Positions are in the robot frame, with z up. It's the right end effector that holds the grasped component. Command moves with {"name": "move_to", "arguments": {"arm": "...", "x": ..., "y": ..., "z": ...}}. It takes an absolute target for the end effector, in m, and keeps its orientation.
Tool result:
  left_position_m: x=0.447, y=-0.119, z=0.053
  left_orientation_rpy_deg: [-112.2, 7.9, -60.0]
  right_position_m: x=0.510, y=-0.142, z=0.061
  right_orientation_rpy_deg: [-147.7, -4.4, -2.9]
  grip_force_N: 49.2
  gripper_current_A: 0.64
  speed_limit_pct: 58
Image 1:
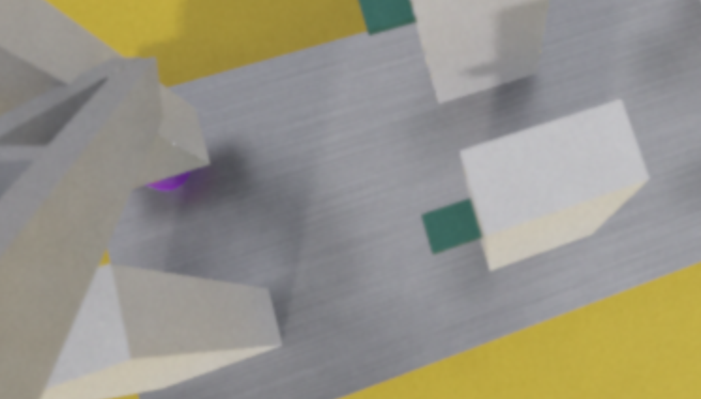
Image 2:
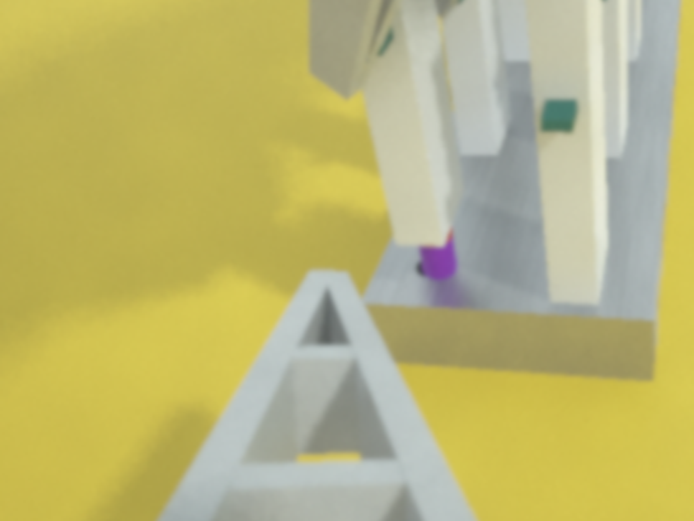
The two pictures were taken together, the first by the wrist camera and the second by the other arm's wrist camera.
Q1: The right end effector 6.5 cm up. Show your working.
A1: Now at x=0.510, y=-0.142, z=0.061
Move by x=0.000, y=0.000, z=0.065
x: 0.510 + 0.000 = 0.510
y: -0.142 + 0.000 = -0.142
z: 0.061 + 0.065 = 0.126
=> {"name": "move_to", "arguments": {"arm": "right", "x": 0.510, "y": -0.142, "z": 0.126}}
